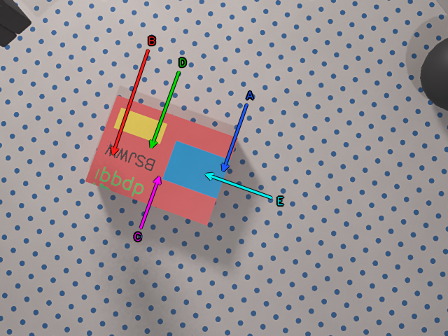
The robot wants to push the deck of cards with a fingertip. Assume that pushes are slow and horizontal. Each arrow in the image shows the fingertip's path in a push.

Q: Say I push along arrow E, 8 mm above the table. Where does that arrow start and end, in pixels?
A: From (271, 197) to (206, 174)

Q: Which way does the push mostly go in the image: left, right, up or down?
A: left

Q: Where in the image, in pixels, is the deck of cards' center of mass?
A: (163, 159)

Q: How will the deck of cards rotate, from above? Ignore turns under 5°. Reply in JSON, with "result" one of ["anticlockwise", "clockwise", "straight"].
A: {"result": "straight"}
